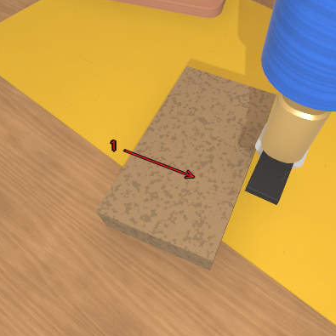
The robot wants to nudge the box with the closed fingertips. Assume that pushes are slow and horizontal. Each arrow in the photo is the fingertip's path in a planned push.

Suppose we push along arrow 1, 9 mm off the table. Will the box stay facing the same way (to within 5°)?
No
